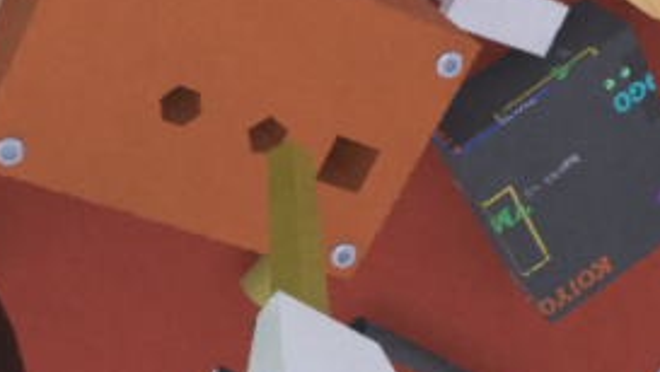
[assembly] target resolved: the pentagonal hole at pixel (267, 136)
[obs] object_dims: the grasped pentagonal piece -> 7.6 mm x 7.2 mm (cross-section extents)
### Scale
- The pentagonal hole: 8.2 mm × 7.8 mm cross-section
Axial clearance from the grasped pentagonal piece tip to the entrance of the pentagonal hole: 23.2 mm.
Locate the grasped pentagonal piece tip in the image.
(289, 160)

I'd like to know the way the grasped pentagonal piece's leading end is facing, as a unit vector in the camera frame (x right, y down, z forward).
[-0.02, -0.41, 0.91]

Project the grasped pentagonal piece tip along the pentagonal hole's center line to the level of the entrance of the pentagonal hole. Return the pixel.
(253, 103)

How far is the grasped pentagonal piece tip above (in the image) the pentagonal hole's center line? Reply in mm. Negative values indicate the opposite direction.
7.2

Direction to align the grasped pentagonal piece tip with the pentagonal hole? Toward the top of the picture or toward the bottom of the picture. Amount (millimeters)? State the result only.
7.2 mm down

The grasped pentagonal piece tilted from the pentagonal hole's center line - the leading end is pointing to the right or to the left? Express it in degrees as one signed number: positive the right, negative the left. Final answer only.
15

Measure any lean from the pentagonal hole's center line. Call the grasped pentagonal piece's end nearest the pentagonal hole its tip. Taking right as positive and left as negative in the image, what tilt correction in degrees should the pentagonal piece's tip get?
-15°
